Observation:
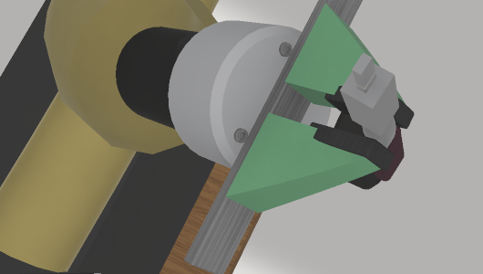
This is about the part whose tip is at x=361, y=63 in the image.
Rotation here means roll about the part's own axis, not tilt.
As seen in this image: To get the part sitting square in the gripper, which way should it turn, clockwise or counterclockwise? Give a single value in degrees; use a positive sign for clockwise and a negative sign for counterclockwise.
-7

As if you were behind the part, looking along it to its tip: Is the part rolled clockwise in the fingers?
No
